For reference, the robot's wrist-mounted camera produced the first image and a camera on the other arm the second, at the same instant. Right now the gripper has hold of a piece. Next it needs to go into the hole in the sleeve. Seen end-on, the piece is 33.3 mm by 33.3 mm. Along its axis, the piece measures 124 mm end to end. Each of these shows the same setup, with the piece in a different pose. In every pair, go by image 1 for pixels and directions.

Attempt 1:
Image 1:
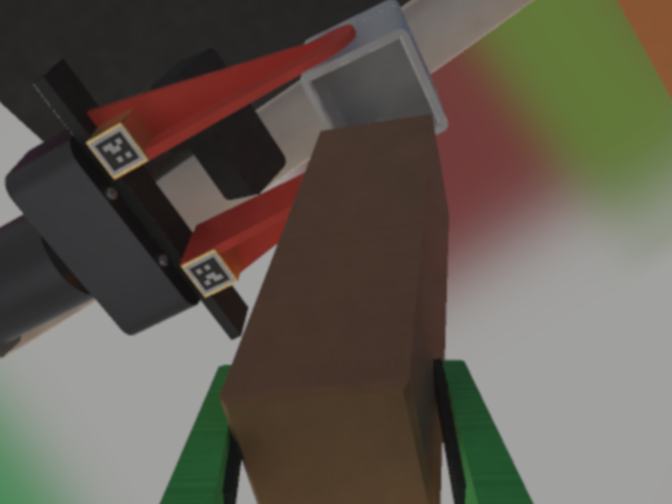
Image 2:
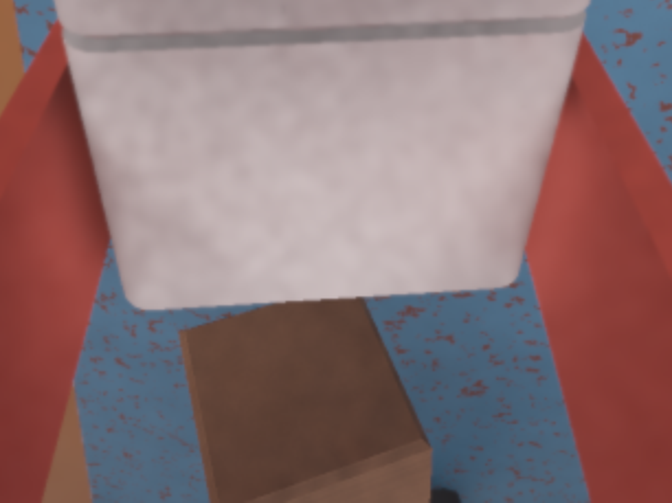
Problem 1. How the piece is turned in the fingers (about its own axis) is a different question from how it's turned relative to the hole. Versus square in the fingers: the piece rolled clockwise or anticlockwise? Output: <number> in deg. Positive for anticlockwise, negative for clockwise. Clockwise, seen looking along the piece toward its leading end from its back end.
+11.0

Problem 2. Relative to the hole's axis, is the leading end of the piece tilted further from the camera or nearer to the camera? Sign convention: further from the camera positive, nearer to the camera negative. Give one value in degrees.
-0.1

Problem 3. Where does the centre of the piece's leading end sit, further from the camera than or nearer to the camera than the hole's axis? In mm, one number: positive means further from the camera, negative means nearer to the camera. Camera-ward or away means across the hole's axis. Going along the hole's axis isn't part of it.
+2.9

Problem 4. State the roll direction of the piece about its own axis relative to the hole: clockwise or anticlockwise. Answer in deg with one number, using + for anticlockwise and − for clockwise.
-13.9

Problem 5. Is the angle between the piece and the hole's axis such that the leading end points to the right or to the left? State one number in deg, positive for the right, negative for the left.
+7.9

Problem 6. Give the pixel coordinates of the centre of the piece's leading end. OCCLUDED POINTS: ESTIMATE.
[386, 171]

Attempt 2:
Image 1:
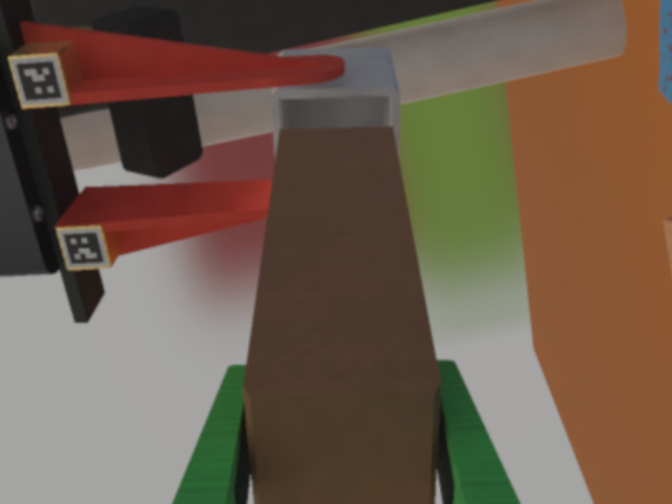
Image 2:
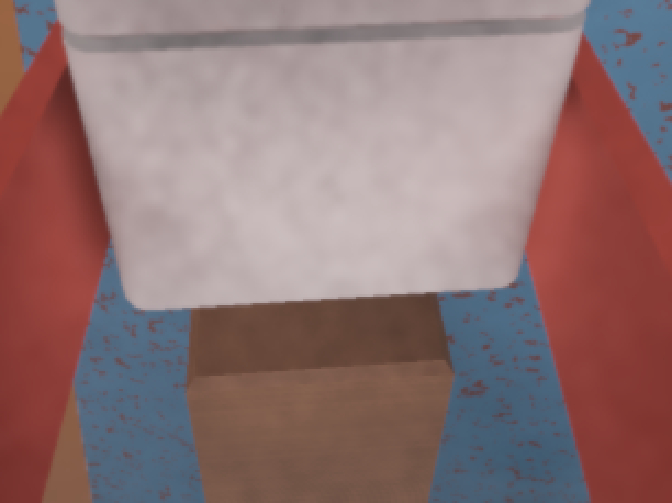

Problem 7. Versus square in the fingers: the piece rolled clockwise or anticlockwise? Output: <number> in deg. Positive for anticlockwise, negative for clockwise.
0.0

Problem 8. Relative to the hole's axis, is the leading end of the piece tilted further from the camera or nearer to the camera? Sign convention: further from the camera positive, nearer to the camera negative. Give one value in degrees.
0.0

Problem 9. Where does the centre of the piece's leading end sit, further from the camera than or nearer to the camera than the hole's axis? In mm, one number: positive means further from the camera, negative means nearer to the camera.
0.0

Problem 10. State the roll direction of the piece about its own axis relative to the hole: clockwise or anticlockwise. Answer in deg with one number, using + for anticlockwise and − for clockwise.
0.0

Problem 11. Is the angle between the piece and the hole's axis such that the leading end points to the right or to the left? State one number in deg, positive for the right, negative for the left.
0.0

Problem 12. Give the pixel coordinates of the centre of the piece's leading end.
[337, 178]

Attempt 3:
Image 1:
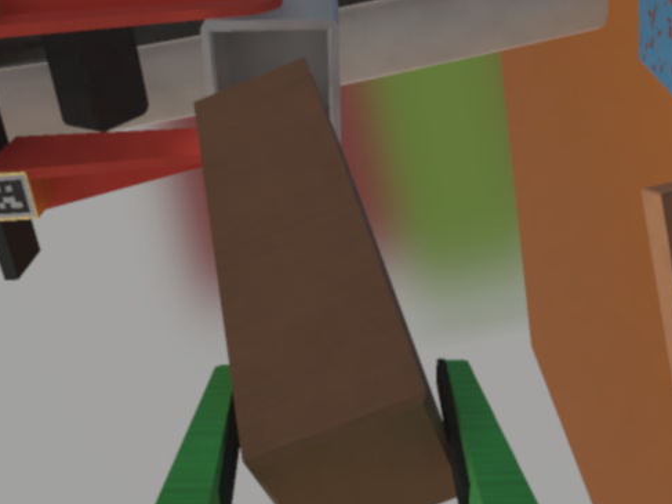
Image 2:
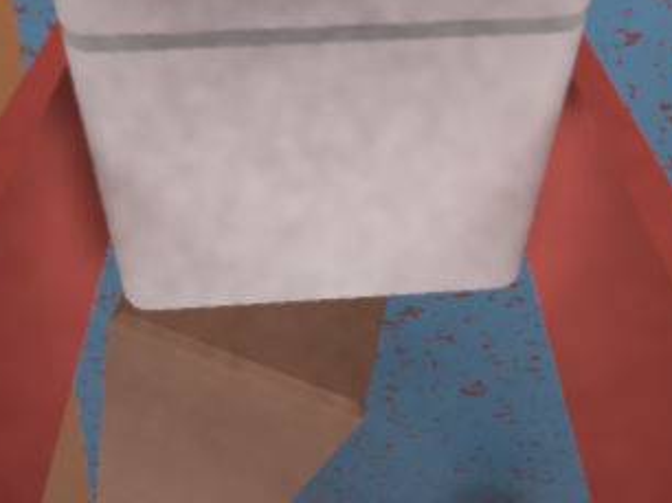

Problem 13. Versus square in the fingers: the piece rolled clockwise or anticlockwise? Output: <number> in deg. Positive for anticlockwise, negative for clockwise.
+17.7

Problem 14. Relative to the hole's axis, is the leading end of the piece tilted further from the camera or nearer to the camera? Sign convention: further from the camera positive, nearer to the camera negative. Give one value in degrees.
-8.8

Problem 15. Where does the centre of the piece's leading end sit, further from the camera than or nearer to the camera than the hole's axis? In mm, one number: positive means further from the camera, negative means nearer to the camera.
+4.7

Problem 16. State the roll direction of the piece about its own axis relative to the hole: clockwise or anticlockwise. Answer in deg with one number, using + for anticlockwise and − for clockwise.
+18.8

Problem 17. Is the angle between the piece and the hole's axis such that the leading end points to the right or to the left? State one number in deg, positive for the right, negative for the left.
-12.8

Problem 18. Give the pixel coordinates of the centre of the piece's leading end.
[270, 124]

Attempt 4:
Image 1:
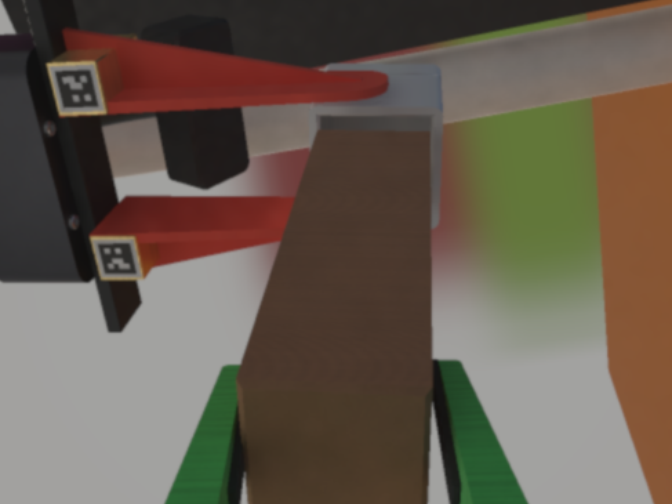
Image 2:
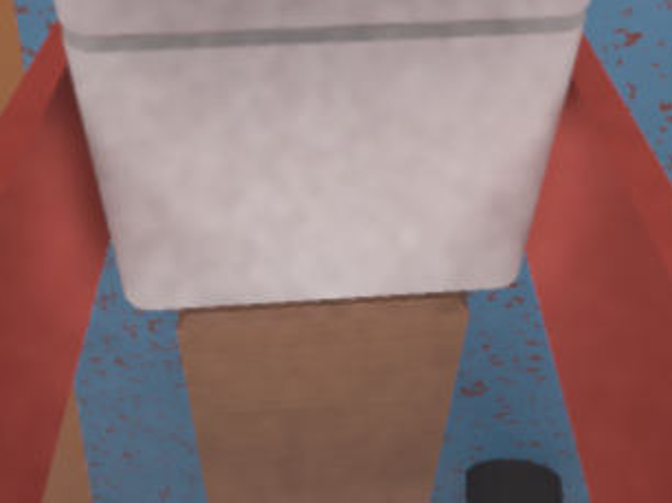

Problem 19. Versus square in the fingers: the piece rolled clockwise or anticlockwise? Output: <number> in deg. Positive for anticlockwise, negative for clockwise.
0.0

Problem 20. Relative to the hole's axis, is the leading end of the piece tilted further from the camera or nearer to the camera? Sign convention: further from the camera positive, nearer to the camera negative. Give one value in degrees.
0.0

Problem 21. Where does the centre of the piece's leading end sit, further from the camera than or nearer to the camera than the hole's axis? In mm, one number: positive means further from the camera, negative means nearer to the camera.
-0.3

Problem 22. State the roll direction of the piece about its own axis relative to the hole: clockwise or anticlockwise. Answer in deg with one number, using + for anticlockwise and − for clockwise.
0.0

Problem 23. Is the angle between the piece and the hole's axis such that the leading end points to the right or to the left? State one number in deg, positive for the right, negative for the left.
0.0

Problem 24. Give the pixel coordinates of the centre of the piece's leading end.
[373, 180]

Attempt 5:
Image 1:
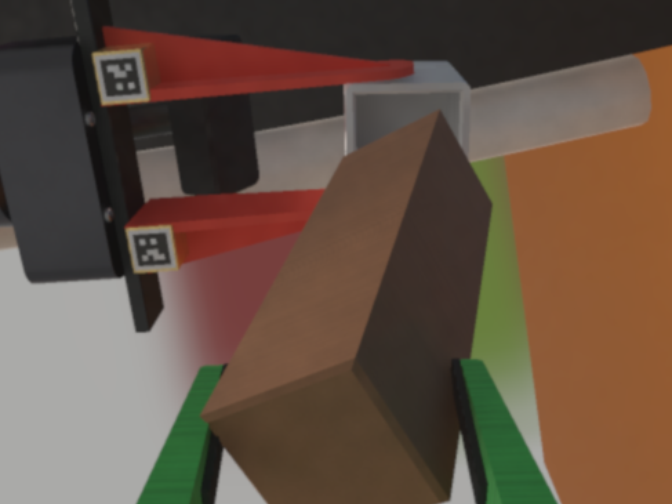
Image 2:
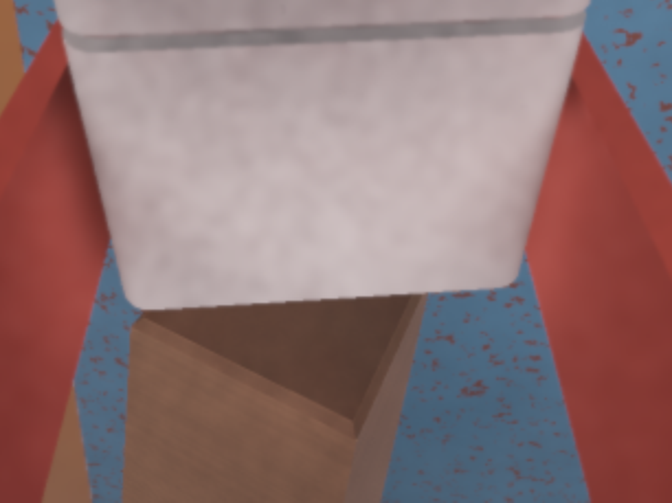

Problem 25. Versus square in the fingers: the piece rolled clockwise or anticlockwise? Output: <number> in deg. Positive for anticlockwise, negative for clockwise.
+30.4

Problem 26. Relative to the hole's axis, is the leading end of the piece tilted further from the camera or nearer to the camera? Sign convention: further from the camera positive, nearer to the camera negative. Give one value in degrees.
-3.3

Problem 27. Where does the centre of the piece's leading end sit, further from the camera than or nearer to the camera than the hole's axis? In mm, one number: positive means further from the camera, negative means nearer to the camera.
+2.6

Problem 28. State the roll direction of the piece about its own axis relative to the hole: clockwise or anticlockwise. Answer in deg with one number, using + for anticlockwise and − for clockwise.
+29.5

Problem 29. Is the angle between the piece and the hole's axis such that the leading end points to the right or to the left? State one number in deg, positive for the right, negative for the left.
+15.0

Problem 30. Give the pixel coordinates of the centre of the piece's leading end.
[418, 178]

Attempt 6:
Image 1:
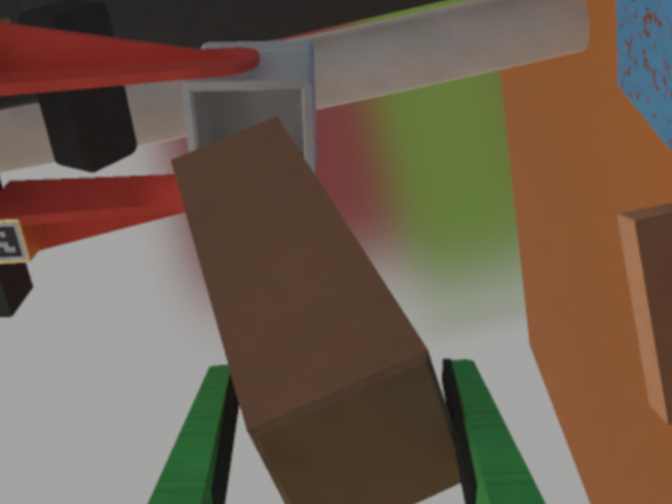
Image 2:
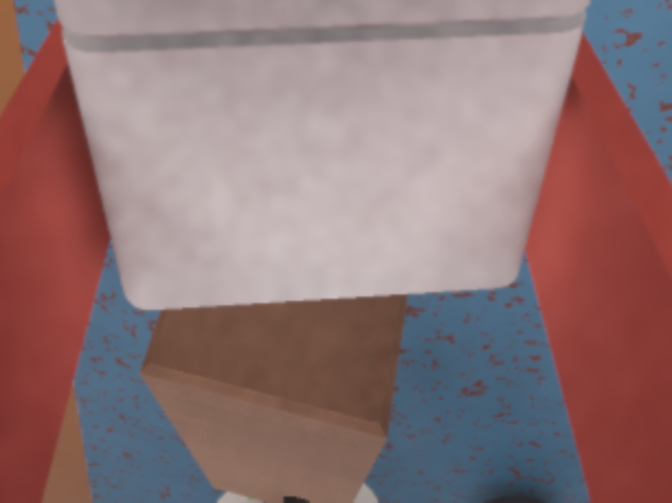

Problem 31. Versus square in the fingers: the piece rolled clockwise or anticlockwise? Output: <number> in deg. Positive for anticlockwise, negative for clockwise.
+16.8

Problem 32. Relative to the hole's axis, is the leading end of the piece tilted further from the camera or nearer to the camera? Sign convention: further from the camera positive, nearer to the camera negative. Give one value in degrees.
+4.2

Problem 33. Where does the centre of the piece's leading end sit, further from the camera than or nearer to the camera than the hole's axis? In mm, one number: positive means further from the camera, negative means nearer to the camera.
+2.9

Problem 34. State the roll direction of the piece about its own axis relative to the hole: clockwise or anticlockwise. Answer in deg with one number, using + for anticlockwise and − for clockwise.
+16.8

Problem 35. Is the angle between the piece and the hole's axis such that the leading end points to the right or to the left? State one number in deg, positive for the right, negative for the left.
-14.6

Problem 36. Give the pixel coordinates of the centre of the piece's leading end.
[243, 184]
